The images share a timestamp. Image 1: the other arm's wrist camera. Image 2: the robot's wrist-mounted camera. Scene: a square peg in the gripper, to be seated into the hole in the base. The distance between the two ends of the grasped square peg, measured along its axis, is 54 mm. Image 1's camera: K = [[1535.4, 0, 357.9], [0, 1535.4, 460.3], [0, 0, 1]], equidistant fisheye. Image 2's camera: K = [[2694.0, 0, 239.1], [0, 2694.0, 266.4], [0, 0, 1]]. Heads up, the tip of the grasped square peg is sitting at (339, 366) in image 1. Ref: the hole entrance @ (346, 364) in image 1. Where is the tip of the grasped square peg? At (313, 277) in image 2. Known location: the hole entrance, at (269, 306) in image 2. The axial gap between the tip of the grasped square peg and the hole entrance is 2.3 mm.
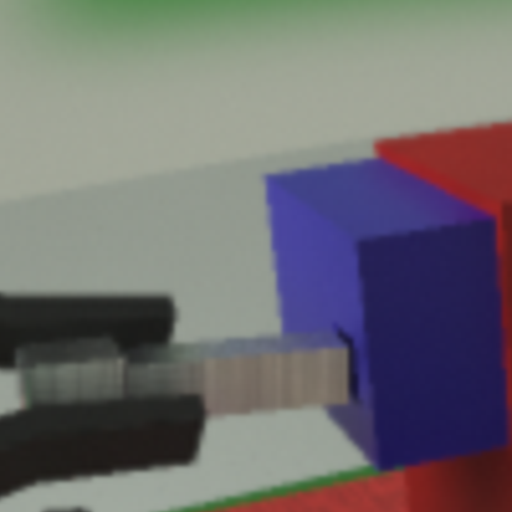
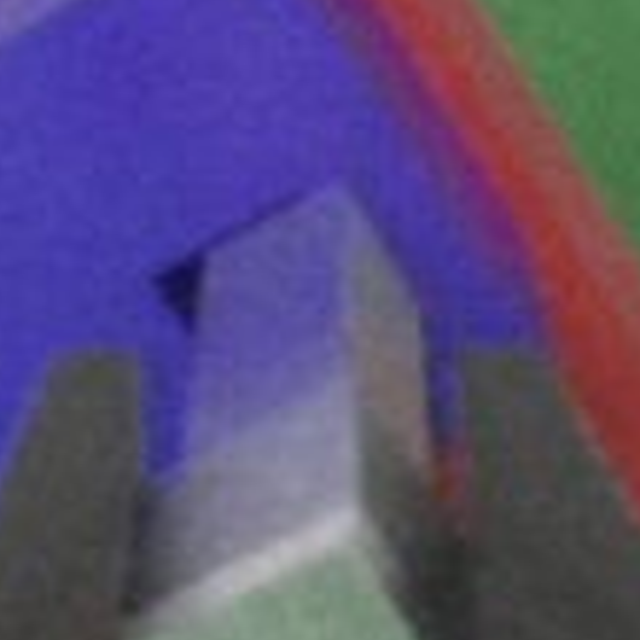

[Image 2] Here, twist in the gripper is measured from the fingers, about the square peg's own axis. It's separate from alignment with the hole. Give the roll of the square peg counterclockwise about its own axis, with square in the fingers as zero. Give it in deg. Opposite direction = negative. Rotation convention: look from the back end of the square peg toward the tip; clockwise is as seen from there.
30
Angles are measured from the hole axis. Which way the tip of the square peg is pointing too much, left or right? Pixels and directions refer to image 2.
It points too much to the right.
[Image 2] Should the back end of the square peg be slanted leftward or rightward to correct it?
It should be slanted rightward.
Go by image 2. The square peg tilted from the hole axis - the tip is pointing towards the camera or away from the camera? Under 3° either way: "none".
Away
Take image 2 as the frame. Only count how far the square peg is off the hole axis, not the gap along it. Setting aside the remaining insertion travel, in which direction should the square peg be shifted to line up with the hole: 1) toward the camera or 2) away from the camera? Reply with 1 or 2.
2
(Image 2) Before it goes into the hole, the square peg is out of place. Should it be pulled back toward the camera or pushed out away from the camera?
Pushed out
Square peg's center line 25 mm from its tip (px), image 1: (196, 379)
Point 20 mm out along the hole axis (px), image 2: (277, 456)
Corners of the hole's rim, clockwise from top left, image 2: (151, 281), (298, 198), (387, 330), (241, 409)
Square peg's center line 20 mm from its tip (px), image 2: (309, 401)
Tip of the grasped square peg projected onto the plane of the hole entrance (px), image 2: (311, 262)
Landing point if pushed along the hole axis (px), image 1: (352, 364)
